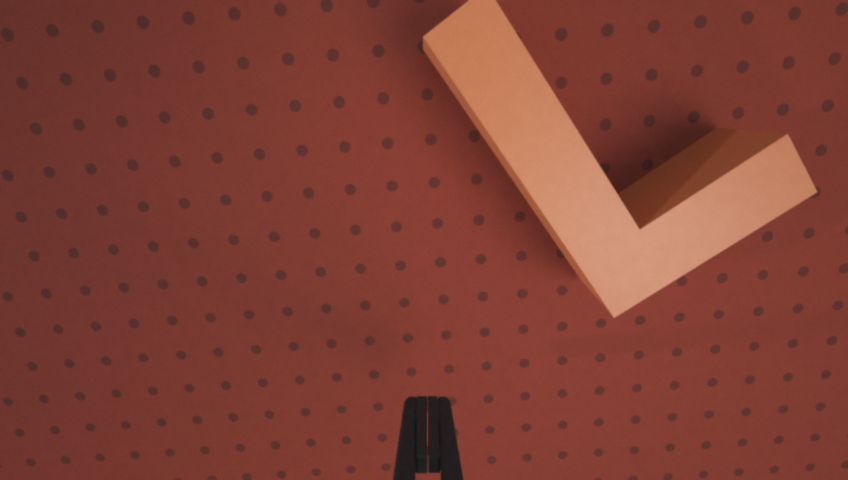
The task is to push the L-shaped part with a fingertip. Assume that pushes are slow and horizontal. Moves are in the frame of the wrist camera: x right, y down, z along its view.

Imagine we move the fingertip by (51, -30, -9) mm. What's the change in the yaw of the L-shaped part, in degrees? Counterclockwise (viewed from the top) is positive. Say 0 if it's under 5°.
15

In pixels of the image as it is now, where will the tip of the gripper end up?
(649, 283)

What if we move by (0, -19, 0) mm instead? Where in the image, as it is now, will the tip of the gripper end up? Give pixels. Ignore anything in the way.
(427, 326)

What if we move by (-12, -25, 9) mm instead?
(380, 299)

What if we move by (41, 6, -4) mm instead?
(598, 435)

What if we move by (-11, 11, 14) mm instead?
(386, 423)
